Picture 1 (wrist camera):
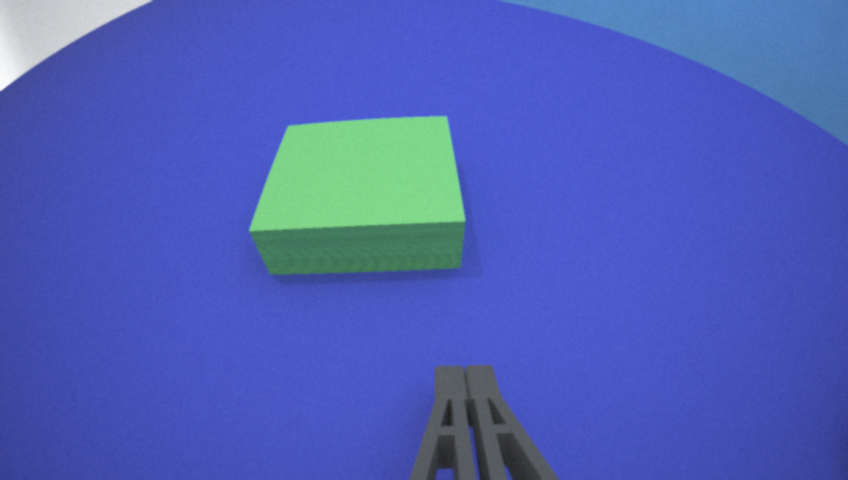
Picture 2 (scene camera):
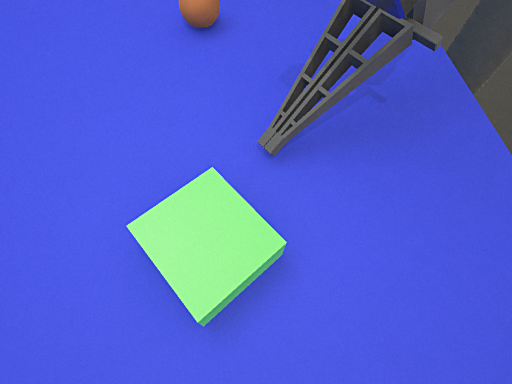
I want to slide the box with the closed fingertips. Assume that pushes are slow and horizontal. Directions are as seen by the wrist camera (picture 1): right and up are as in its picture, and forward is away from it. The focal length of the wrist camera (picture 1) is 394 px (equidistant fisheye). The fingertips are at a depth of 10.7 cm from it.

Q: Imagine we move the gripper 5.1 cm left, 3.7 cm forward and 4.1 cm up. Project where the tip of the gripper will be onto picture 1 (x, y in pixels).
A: [317, 237]

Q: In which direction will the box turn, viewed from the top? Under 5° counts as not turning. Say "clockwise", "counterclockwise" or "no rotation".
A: clockwise

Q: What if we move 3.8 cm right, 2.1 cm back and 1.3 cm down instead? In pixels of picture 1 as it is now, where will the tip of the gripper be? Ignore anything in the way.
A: [612, 439]
